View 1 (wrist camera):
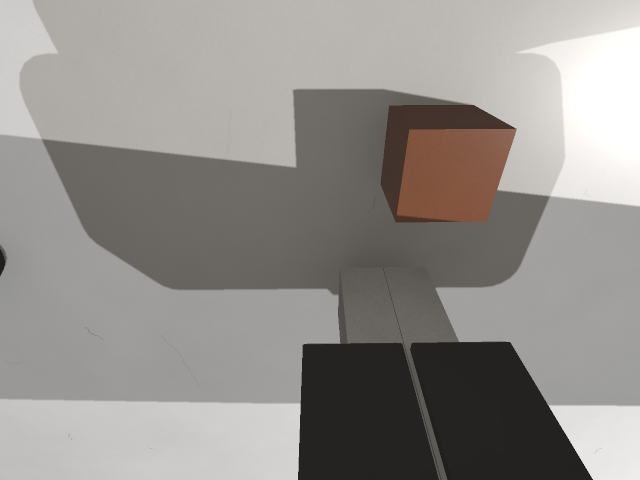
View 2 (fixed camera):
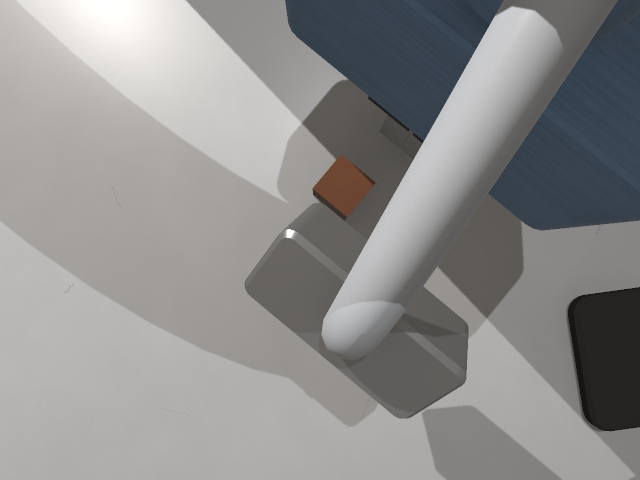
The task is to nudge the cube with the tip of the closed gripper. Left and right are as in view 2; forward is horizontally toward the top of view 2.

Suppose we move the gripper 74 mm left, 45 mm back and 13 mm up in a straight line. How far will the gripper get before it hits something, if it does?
About 28 mm
